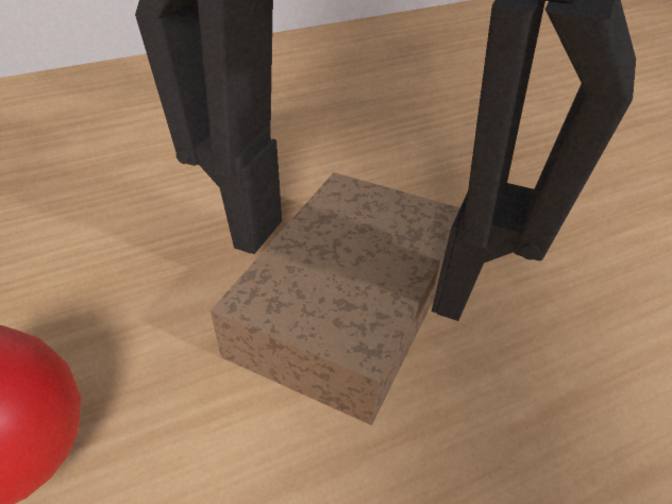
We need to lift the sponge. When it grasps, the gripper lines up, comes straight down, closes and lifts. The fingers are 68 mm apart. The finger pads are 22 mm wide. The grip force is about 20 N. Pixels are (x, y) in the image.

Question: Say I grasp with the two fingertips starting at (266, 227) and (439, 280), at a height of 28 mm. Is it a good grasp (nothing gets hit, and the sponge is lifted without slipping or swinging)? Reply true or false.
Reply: false
